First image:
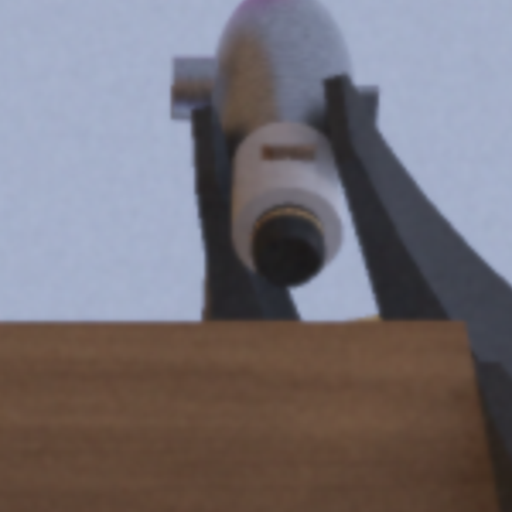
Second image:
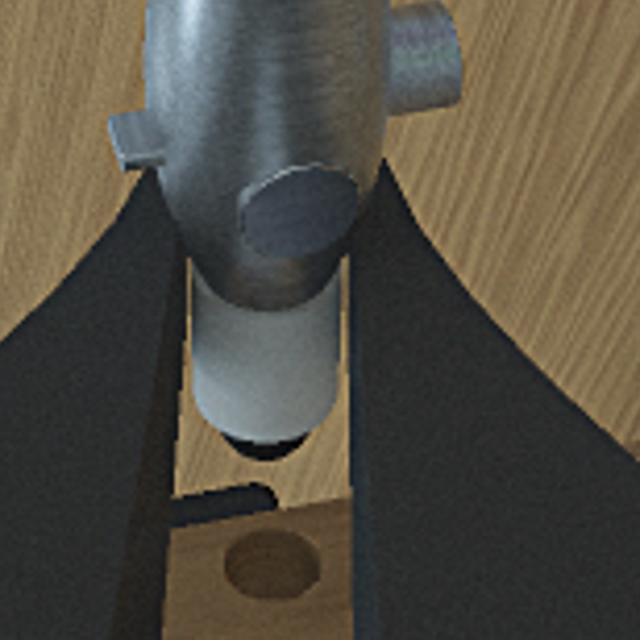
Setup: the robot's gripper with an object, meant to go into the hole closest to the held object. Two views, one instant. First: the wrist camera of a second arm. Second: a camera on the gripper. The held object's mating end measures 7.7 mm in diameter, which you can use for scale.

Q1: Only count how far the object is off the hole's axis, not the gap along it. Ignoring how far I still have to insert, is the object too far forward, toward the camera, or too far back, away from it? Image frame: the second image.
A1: It's too far back.

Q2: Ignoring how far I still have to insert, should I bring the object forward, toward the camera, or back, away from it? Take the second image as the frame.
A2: I should bring it forward.

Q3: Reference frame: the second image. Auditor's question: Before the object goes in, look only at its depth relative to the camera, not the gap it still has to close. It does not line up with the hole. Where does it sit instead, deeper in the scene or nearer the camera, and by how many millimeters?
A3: Deeper in the scene, 4.4 mm

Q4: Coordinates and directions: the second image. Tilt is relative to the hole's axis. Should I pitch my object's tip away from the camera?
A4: No.

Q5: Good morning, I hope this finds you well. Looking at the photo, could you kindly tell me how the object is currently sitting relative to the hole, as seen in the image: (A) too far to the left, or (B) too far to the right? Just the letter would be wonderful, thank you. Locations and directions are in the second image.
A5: A

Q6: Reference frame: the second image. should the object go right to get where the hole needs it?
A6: yes

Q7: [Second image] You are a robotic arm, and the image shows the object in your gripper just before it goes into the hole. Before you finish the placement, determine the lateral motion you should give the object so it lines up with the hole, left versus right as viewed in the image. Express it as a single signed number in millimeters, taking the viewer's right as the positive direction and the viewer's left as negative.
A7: +0.8 mm
